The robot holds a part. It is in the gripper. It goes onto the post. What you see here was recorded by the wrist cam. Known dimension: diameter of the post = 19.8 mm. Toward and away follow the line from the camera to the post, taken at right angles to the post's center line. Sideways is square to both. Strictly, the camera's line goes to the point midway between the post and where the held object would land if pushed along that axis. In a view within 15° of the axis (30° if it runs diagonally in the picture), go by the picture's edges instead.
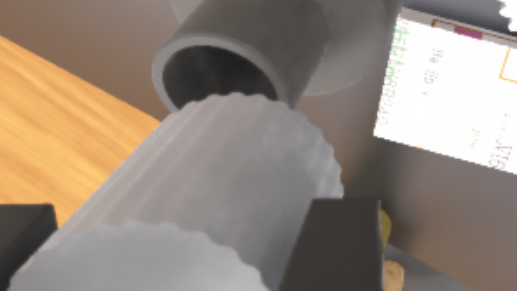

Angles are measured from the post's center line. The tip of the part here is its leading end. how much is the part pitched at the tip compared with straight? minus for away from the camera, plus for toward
-22°
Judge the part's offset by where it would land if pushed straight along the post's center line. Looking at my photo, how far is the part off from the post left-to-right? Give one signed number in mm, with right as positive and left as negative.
+8 mm
